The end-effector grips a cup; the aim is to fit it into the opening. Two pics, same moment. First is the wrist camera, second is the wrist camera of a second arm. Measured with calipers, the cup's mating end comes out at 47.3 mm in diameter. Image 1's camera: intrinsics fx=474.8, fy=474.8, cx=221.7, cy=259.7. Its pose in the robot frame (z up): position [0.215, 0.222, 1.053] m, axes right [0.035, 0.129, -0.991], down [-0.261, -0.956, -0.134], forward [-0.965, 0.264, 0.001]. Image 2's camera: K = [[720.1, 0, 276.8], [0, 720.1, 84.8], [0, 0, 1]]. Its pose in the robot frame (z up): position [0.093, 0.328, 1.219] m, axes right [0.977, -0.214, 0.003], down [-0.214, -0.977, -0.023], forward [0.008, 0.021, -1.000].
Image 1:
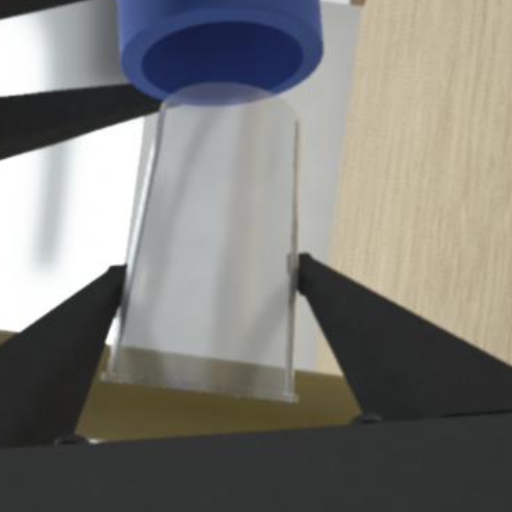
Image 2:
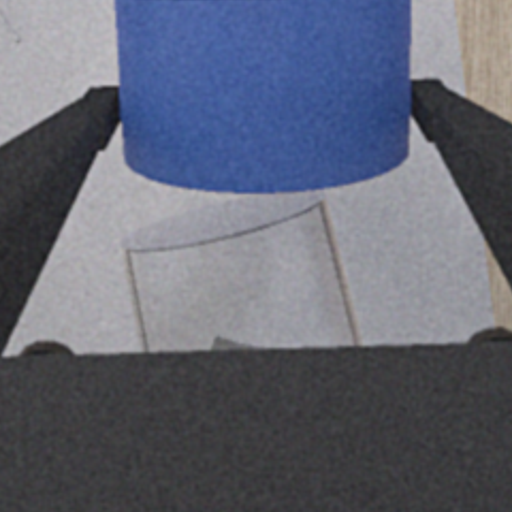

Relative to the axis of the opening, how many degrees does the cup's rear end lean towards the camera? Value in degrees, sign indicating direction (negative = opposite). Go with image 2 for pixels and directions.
10.6
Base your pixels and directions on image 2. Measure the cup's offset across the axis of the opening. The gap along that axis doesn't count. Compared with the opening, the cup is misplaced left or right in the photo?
Left
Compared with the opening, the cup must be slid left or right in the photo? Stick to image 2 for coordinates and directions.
Right
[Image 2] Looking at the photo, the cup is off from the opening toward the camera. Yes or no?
No
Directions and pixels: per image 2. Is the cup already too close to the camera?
No
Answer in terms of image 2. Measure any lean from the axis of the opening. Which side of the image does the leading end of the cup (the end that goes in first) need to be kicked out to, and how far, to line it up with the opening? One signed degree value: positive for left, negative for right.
-11.1°
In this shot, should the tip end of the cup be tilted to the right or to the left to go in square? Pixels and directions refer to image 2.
It should be tilted to the right.
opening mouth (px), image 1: (222, 67)
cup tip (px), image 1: (230, 128)
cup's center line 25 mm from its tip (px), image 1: (222, 198)
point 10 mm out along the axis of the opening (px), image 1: (224, 98)
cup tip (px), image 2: (223, 216)
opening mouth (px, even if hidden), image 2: (267, 149)
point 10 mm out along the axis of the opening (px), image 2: (268, 193)
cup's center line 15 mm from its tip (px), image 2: (238, 281)
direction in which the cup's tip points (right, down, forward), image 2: [-0.22, -0.98, 0.00]
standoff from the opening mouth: 1.6 cm
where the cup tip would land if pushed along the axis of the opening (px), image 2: (221, 148)
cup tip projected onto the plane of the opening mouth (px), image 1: (227, 81)
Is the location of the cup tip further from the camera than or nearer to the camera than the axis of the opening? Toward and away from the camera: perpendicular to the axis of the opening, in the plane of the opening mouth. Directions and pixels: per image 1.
further
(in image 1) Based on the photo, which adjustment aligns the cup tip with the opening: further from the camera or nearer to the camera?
nearer
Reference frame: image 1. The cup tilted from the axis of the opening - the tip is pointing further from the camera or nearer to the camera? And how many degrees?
further, 12.2°
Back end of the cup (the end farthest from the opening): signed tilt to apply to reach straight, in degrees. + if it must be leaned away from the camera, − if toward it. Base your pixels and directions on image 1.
12.2°
